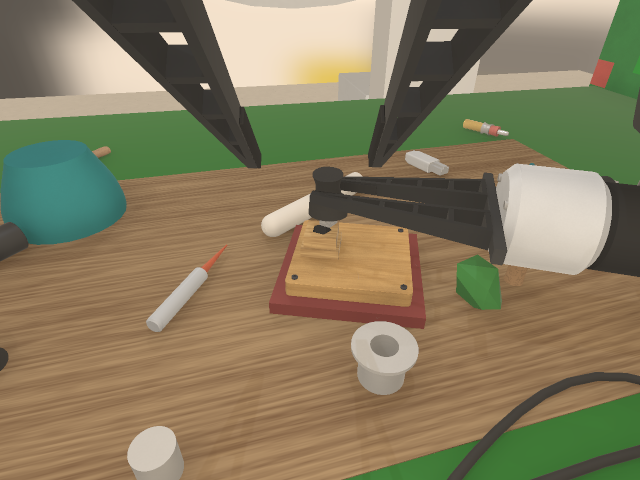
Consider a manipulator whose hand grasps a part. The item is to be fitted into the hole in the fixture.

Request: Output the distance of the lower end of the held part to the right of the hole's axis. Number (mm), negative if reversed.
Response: 4
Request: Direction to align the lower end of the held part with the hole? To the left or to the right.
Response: Left
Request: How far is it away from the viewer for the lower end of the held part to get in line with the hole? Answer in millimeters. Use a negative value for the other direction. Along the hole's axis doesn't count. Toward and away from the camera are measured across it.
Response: -1
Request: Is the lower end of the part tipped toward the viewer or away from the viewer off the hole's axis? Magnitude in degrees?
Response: 7° away
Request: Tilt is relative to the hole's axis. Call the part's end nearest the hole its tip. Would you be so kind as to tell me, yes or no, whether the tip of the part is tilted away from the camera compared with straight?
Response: Yes
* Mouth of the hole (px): (321, 229)
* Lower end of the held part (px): (327, 222)
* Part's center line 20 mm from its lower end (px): (327, 197)
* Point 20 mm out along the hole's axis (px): (322, 202)
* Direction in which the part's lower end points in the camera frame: [0.02, 0.76, 0.65]
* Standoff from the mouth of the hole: 5 mm
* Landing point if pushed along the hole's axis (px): (327, 228)
